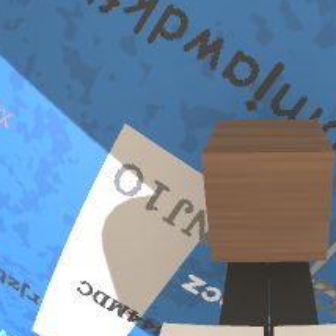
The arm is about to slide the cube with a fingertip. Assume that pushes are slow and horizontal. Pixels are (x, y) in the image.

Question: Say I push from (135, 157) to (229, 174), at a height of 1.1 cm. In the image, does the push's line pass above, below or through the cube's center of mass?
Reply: Through it

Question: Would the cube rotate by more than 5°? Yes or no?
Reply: No
